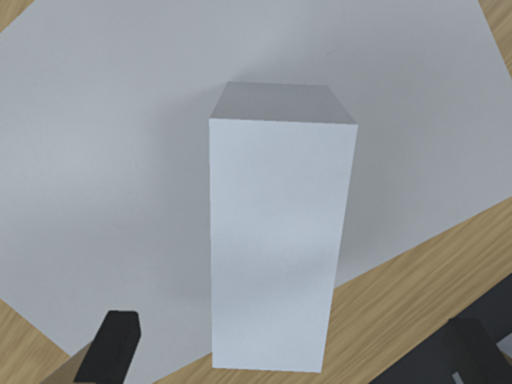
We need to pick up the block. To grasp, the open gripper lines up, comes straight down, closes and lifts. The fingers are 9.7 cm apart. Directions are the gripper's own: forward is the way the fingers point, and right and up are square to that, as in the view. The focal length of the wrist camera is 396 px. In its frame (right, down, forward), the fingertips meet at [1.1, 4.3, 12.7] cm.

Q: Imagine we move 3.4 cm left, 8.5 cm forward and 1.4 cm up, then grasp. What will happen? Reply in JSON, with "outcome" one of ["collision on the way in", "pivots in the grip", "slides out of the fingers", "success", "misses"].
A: {"outcome": "collision on the way in"}

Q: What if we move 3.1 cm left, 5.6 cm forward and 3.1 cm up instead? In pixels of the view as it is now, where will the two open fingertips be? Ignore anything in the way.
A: [97, 168] and [330, 171]

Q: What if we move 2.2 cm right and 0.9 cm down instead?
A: [210, 345] and [507, 351]

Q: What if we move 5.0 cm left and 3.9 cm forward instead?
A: [46, 252] and [281, 257]
